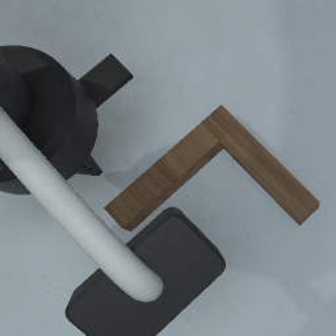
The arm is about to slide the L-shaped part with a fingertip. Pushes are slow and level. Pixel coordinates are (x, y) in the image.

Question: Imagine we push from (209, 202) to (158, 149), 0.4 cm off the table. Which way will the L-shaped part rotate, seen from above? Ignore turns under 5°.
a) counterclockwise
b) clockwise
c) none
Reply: b
